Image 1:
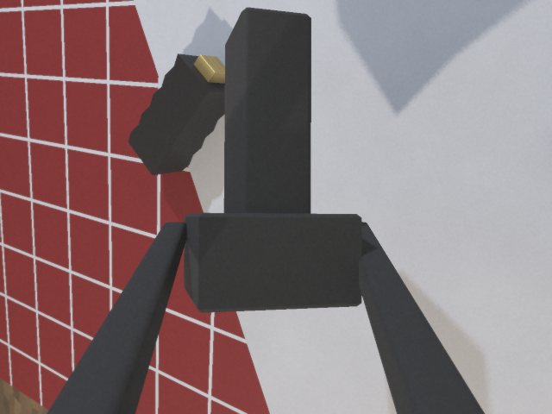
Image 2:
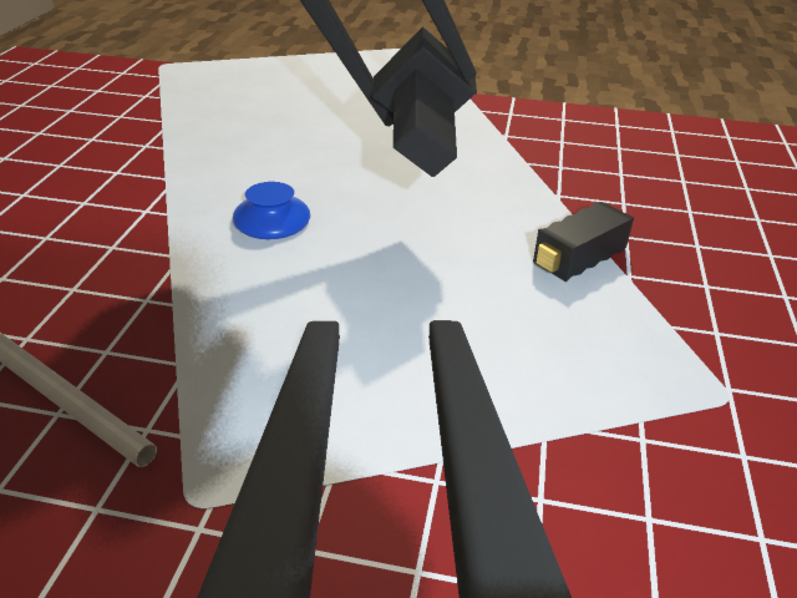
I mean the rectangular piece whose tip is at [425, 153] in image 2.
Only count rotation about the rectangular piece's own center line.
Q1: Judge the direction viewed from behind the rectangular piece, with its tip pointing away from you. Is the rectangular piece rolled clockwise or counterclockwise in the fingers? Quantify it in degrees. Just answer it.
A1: clockwise, 14°
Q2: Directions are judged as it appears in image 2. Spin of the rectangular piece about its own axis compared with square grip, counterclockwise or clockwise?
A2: counterclockwise
